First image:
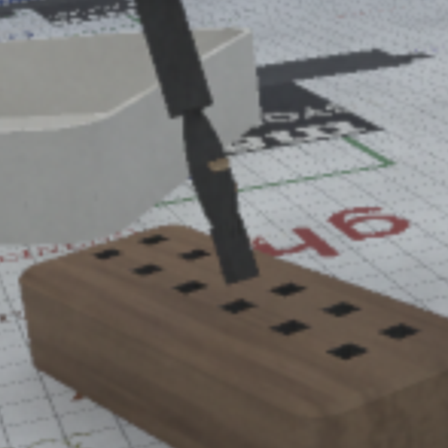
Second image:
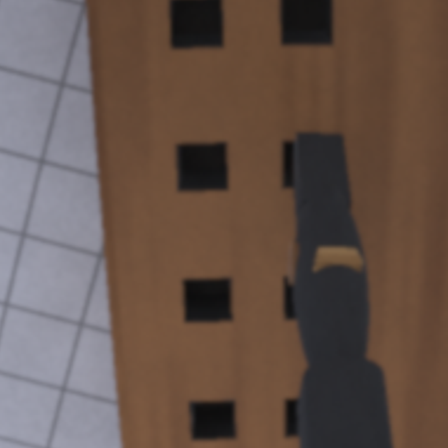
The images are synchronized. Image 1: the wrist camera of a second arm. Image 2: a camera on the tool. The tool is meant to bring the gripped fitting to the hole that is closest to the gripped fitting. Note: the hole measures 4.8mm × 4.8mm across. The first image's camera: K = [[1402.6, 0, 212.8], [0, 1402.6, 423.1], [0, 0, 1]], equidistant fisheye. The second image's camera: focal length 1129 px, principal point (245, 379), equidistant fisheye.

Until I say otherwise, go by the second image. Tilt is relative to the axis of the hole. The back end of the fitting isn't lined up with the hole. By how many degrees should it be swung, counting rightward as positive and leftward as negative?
+6°

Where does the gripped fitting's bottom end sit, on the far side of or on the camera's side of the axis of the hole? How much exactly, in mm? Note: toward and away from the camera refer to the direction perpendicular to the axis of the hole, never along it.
Camera's side, 3 mm

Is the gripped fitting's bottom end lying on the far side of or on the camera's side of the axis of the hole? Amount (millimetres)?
Camera's side, 3 mm

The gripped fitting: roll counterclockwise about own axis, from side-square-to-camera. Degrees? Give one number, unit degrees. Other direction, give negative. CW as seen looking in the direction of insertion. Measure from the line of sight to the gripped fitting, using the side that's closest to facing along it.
-11

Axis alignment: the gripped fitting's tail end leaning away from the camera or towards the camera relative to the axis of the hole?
Away

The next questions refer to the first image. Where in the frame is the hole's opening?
(237, 306)

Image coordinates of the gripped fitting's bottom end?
(243, 280)

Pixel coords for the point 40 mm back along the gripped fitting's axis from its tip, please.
(171, 46)

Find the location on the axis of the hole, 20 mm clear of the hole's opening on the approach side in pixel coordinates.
(225, 190)

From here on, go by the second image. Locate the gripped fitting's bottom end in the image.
(317, 150)

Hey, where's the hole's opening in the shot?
(307, 164)

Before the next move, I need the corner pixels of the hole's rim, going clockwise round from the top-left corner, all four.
(283, 141), (332, 140), (332, 186), (283, 187)

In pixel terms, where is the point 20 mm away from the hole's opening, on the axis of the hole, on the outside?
(325, 241)

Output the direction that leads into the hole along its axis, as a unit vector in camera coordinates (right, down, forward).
[-0.02, -0.49, 0.87]

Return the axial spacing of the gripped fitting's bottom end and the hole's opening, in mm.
5 mm

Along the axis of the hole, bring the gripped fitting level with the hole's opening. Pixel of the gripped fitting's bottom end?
(312, 133)

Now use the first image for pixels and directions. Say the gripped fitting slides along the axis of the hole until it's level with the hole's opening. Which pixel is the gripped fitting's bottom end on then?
(246, 311)
